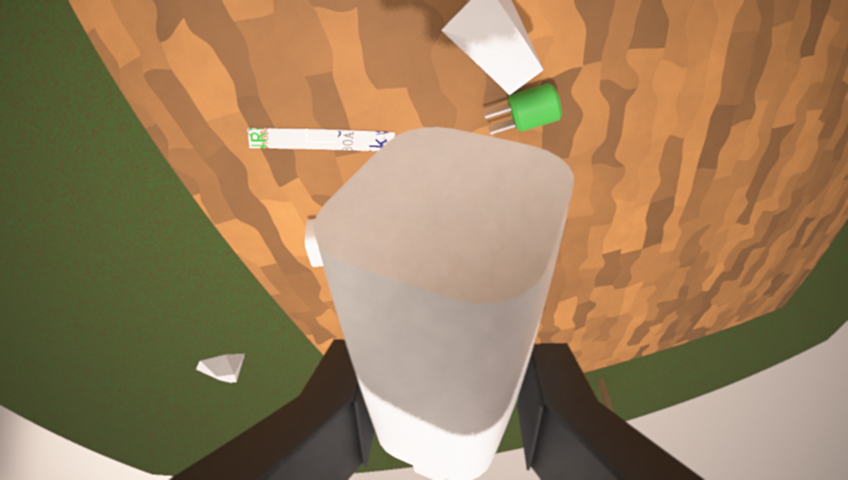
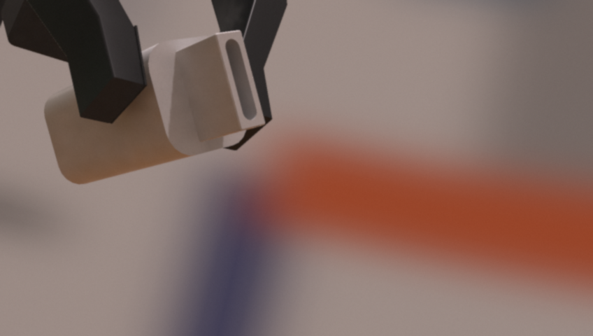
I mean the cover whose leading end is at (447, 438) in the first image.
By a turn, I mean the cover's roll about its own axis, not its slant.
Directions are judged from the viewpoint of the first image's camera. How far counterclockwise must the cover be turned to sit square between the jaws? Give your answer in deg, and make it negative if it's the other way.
22.1
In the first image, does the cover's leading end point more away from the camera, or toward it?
Away
